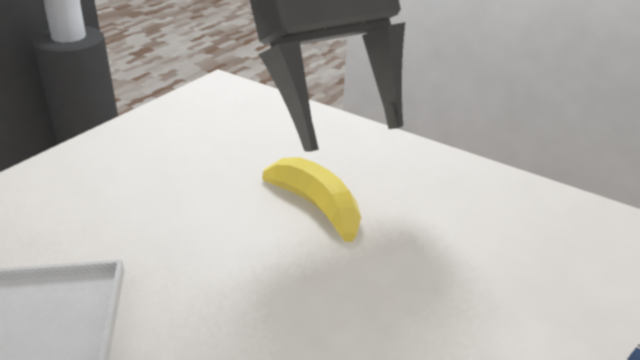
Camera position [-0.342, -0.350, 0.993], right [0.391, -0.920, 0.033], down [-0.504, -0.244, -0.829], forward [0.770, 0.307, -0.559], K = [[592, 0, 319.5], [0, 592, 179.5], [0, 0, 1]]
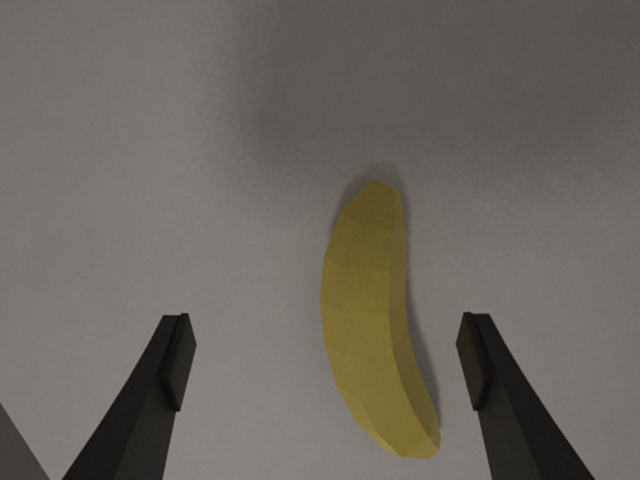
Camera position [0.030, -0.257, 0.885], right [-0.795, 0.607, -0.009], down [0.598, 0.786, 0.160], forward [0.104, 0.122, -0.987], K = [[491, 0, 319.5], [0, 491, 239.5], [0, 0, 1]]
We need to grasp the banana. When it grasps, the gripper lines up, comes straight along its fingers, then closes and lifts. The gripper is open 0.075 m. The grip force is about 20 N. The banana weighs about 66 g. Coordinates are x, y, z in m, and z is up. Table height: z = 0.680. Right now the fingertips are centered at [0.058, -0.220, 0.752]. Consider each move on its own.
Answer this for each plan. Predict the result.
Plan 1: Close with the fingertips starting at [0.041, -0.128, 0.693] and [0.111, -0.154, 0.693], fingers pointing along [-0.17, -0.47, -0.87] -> It slips out of the fingers as they lift.
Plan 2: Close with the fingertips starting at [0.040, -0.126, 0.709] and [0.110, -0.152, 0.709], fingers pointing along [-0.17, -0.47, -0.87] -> The fingers miss it, and close on air.
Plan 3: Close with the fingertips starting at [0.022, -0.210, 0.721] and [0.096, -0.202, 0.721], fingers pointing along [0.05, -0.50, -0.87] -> The fingers miss it, and close on air.
